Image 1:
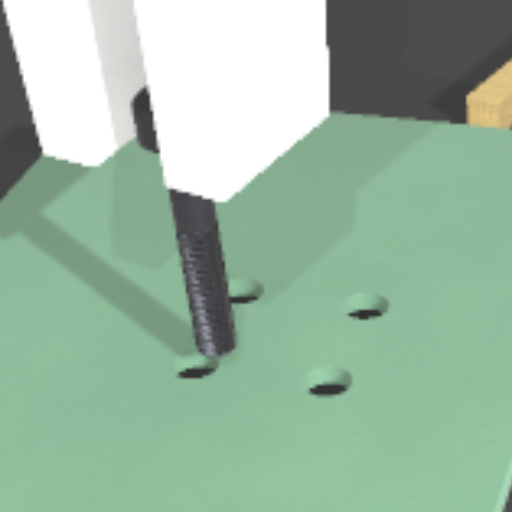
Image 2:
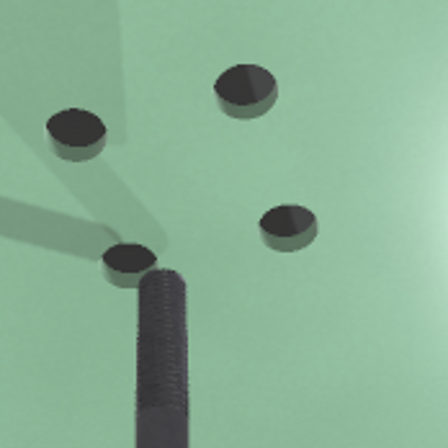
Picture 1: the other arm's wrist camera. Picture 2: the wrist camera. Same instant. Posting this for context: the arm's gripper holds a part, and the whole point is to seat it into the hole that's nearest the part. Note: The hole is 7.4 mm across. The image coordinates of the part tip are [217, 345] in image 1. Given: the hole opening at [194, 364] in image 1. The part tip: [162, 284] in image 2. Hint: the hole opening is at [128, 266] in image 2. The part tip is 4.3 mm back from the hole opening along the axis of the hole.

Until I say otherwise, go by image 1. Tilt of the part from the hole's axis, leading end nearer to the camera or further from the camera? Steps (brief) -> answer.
If it were straight, the part would be seen about 56° from end-on
It's seen about 53° from end-on
Its rear end leans 56 - 53 = 3° nearer to the camera, so its leading end points further from the camera
Answer: further
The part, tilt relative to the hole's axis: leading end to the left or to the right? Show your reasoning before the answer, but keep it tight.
Leading end at [217, 345]
20 mm back along its center line: [197, 230]
If it were straight, that would be at [203, 225]
The difference has a component of 7.2 px to the left
At about 7.37 px/mm, that's 7.2 / 7.37 = 1.0 mm
Its rear end leans asin(1.0 / 20) = 3° that way, so its leading end points to the right
Answer: right
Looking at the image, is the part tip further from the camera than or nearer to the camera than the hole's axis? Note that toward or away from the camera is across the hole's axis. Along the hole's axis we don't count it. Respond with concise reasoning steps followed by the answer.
Image 1: leading end at [217, 345], hole at [194, 364]
Image 2: leading end at [162, 284], hole at [128, 266]
Let g be the gap along the axis, d the offset away from image 1's camera, and s the offset to the right in image 1
s ≈ 3.5 mm
In image 1 it looks 2.2 mm out along the axis: 0.82 g + 0.57 d - 0.01 s = 2.2
In image 2 it looks 2.1 mm out along the axis: 0.63 g - 0.56 d - 0.53 s = 2.1
Solving: g = 4.3 mm, d = -2.2 mm
Answer: nearer
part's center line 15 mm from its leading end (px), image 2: [162, 379]
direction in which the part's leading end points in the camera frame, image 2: [0.00, -0.63, 0.78]
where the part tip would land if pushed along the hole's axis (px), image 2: [162, 262]
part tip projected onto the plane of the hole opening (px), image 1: [219, 370]
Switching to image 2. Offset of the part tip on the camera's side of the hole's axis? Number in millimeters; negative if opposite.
0.7
